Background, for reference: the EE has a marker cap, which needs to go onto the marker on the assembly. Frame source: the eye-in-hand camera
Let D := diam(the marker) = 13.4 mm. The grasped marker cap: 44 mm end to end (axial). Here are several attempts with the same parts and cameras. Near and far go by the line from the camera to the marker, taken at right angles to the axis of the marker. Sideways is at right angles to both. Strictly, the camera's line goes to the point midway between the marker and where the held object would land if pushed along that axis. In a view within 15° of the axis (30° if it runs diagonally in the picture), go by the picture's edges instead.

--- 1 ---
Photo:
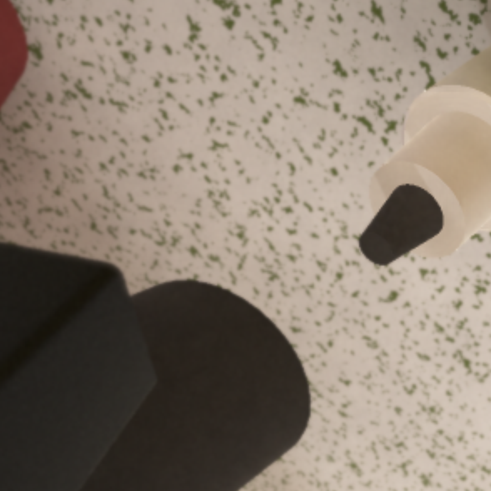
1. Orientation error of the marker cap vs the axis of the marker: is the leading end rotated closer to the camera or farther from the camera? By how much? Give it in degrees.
12° farther

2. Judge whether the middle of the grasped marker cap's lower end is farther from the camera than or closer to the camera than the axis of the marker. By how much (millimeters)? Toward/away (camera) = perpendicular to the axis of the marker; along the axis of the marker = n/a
4.1 mm farther

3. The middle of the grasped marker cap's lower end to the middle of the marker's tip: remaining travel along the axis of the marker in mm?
21.9 mm

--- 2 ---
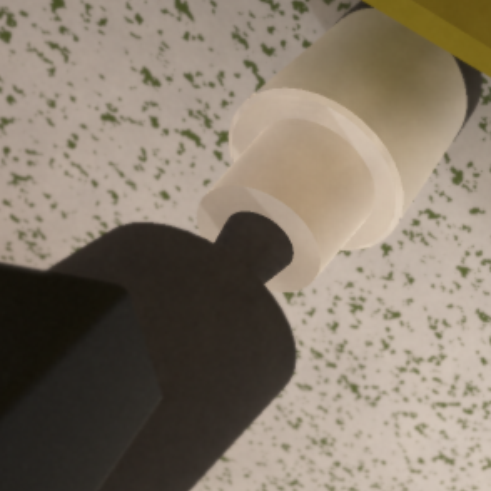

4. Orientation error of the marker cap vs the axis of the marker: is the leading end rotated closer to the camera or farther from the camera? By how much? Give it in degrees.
0°

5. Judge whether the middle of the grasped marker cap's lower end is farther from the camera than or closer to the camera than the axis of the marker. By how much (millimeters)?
1.6 mm closer

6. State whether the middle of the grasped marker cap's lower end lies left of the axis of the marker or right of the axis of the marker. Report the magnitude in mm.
0.3 mm right

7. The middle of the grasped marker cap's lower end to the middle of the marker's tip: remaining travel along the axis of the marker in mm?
5.0 mm
